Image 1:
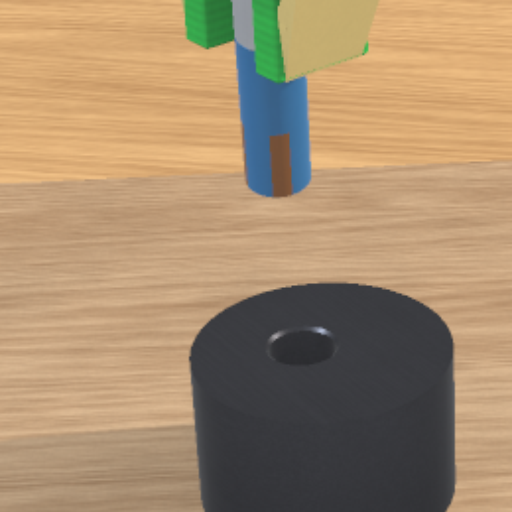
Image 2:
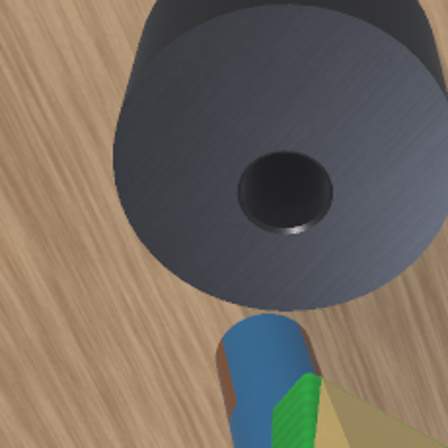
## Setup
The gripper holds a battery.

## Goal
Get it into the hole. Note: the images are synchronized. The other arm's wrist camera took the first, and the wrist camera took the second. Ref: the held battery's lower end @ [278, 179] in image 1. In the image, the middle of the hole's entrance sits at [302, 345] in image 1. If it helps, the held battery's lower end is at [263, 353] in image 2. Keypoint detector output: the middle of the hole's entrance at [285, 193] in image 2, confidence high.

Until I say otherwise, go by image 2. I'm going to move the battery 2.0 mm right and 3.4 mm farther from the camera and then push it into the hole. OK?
Not yet. That move goes the wrong way. Swing the battery's rear end 10° left and 4° farther from the camera, pivoting on its tip. Move the battery 2.0 mm right and 3.4 mm closer to the camera. Then push it straight in.
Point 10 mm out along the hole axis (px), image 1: [299, 292]
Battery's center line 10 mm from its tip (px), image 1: [275, 128]
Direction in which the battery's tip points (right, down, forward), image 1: [-0.01, 0.81, 0.59]
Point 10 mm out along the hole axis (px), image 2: [284, 234]
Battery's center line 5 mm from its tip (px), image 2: [270, 379]
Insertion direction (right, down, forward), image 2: [0.00, -0.53, 0.85]
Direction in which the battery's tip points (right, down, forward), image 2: [-0.17, -0.47, 0.87]
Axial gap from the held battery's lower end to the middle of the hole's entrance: 29.2 mm
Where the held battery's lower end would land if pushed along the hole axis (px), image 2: [268, 215]
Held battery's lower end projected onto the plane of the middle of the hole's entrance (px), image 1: [287, 336]
